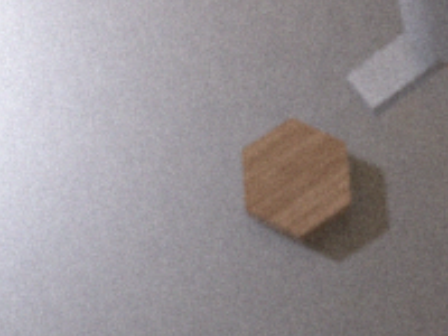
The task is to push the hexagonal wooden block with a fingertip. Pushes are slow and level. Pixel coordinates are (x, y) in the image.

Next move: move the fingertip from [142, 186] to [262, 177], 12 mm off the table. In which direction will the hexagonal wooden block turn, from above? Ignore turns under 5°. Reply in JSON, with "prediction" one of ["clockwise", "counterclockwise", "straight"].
{"prediction": "straight"}
